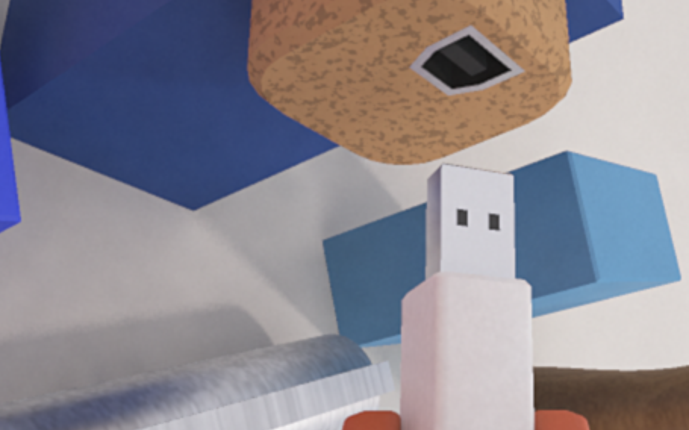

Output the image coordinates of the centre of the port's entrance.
(463, 65)

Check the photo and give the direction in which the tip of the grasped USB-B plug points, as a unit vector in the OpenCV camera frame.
[0.00, -0.96, 0.27]

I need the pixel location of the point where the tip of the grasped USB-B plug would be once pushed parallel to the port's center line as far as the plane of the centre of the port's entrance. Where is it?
(460, 58)

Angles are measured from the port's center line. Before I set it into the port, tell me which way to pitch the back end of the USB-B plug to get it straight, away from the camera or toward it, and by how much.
Toward the camera by 6°

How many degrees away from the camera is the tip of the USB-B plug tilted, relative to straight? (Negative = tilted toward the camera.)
-6°

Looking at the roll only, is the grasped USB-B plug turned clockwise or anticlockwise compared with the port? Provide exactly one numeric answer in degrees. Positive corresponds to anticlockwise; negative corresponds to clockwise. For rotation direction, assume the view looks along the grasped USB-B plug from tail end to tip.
31

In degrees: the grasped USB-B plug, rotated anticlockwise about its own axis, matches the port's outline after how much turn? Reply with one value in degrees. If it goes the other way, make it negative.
-31

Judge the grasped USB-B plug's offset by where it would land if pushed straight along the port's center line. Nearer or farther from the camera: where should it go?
farther

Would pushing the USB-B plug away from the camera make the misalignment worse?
No

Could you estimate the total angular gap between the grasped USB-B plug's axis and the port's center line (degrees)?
6
